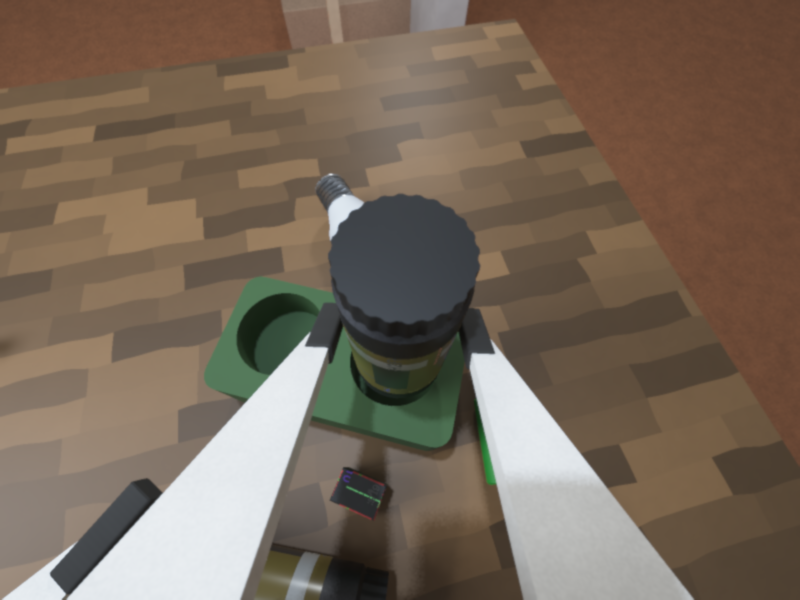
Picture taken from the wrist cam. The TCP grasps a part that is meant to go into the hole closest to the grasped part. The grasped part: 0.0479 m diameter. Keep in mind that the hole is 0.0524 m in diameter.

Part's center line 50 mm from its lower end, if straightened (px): (400, 323)
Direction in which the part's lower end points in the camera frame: [-0.02, 0.43, 0.90]
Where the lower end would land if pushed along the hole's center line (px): (398, 360)
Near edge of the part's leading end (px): (398, 395)
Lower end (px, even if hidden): (399, 355)
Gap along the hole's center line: 10 mm
